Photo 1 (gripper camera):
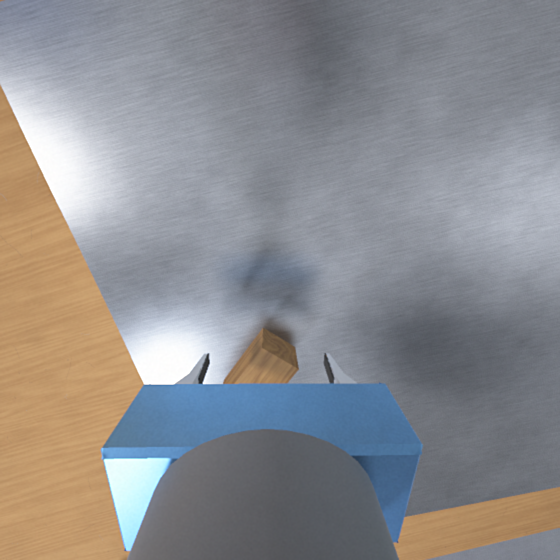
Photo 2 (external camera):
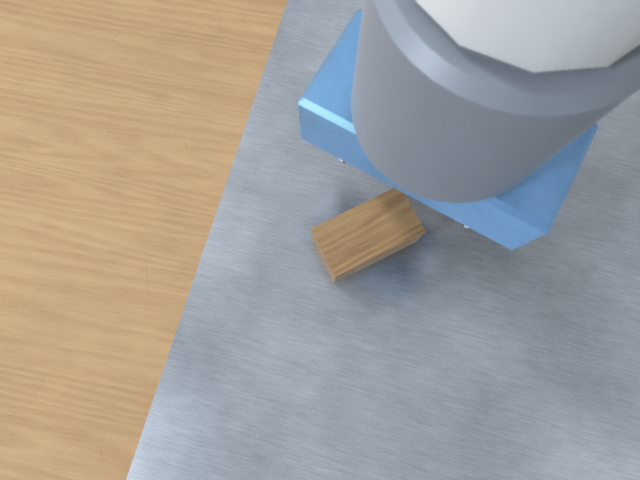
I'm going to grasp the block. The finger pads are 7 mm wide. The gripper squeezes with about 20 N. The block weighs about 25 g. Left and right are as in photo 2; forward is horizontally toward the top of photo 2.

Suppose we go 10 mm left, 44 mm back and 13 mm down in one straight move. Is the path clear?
No
